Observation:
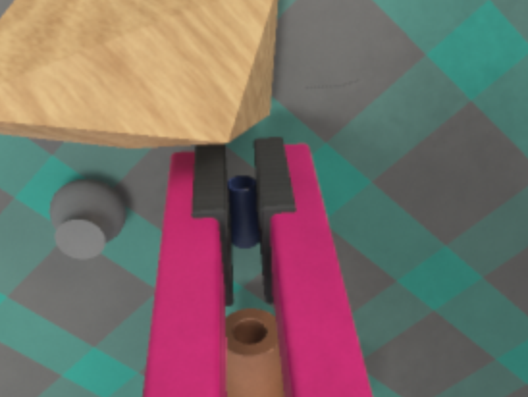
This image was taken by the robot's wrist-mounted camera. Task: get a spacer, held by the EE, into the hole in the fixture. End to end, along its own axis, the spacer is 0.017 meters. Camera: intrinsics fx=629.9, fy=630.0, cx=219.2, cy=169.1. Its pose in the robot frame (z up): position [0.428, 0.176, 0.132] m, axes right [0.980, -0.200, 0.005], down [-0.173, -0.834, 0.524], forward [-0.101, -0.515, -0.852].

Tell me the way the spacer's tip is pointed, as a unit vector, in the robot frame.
[-0.13, -0.99, 0.00]
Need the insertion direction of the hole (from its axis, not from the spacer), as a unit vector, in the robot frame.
[-0.13, -0.99, 0.00]
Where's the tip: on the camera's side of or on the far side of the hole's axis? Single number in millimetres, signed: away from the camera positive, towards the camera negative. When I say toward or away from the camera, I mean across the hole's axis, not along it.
-0.8
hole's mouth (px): x=249, y=331
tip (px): x=245, y=240
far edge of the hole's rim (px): x=249, y=319
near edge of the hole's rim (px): x=250, y=343
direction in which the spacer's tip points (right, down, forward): [0.07, 0.85, 0.52]
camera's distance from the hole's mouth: 17.6 cm
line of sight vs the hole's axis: 44°
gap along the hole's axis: 31.7 mm
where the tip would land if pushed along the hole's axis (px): x=251, y=332
